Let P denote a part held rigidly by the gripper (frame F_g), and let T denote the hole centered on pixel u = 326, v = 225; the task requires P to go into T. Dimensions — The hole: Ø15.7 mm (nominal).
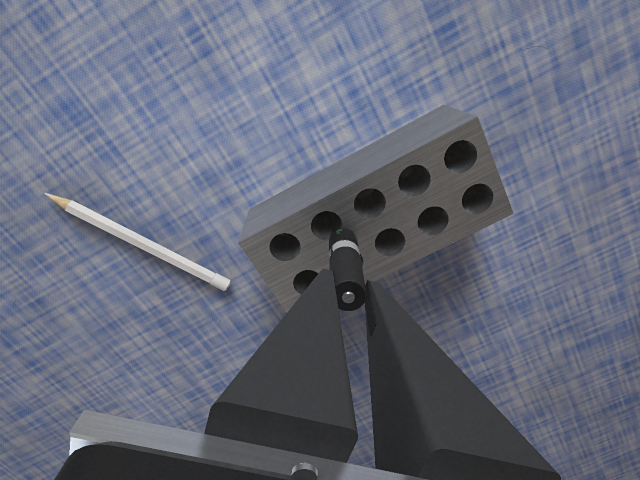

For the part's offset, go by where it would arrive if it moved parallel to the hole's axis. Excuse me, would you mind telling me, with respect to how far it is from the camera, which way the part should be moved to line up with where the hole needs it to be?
Nearer the camera
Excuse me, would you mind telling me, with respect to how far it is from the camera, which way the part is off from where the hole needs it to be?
Too far from the camera
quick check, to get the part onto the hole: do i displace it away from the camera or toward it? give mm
toward the camera, 8.8 mm
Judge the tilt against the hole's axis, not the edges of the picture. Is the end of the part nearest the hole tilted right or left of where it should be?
right
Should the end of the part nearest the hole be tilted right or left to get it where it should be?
left
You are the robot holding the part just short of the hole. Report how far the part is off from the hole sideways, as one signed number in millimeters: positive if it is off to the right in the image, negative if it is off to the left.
+6.7 mm
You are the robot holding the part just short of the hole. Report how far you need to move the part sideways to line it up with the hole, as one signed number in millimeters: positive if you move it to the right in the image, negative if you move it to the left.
-6.7 mm
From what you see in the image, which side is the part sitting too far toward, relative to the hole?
The right
